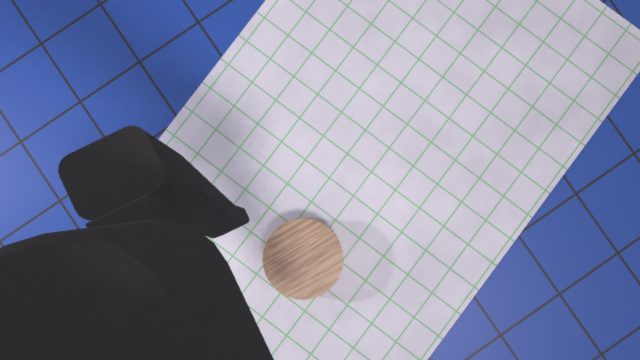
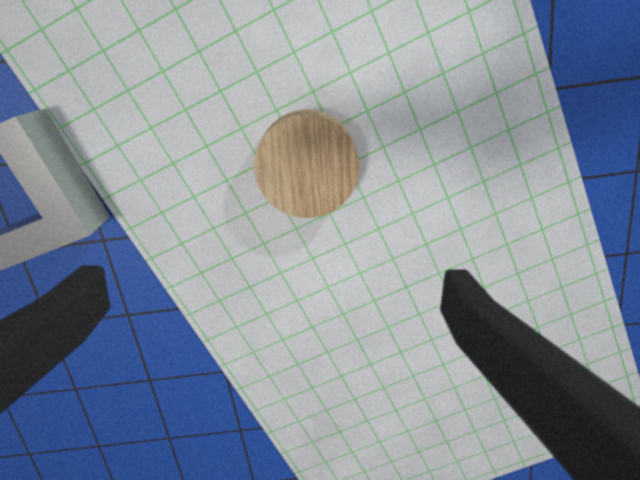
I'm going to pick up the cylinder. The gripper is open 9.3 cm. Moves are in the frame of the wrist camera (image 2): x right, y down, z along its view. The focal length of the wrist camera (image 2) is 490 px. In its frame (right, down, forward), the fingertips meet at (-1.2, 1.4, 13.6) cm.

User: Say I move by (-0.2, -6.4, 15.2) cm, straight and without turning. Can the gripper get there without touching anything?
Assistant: Yes

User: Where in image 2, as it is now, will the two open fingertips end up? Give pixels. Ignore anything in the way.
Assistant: (216, 153) and (374, 156)

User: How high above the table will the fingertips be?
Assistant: 1.3 cm

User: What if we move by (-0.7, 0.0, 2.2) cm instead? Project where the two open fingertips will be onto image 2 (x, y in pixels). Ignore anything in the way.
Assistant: (115, 281) and (403, 284)

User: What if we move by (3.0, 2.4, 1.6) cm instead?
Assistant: (225, 359) and (523, 362)
